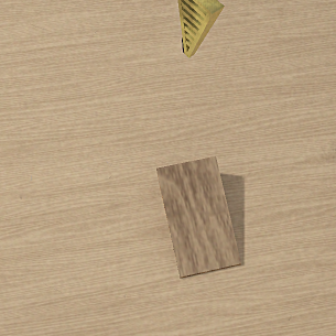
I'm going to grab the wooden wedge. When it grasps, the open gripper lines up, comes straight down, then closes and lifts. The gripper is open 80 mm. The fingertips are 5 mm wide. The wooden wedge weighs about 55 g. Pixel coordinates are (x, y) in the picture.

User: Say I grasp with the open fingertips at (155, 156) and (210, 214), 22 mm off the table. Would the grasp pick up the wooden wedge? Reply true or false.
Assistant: false
